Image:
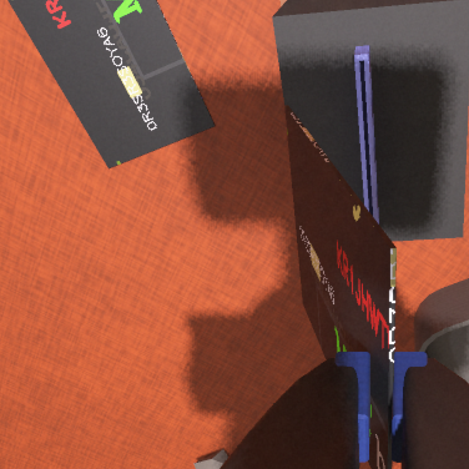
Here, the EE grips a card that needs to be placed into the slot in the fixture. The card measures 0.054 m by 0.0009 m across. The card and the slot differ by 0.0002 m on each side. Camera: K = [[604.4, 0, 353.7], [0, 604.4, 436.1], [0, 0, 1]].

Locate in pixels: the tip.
(296, 214)
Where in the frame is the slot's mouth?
(367, 158)
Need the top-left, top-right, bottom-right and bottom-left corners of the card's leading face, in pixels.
(285, 111), (288, 111), (305, 298), (302, 299)
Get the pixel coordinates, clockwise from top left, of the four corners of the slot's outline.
(359, 64), (364, 64), (374, 236), (370, 236)
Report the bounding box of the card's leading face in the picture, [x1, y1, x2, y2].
[285, 111, 305, 299]
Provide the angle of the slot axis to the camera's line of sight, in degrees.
18 degrees
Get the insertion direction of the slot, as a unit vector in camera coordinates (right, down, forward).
[0.04, -0.67, 0.74]
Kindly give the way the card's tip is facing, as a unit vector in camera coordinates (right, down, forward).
[-0.26, -0.63, 0.73]
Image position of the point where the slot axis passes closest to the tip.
(364, 208)
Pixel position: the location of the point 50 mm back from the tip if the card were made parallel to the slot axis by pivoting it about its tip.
(269, 308)
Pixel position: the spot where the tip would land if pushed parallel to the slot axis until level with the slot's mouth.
(310, 163)
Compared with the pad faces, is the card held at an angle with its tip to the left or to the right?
Left
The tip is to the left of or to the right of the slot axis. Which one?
Left
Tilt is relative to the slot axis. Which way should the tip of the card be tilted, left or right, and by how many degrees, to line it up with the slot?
Right, 17 degrees
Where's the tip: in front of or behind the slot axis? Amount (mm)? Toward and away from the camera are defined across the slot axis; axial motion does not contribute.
Behind, 5.5 mm
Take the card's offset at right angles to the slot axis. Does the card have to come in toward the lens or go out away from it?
in
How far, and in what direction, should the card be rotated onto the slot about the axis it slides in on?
3 degrees counterclockwise
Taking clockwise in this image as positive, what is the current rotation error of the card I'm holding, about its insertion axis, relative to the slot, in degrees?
+3°
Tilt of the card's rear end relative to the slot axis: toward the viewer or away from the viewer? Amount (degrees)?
Toward, 5 degrees
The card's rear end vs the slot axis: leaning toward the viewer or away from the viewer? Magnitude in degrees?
Toward, 5 degrees
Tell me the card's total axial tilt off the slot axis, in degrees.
17 degrees
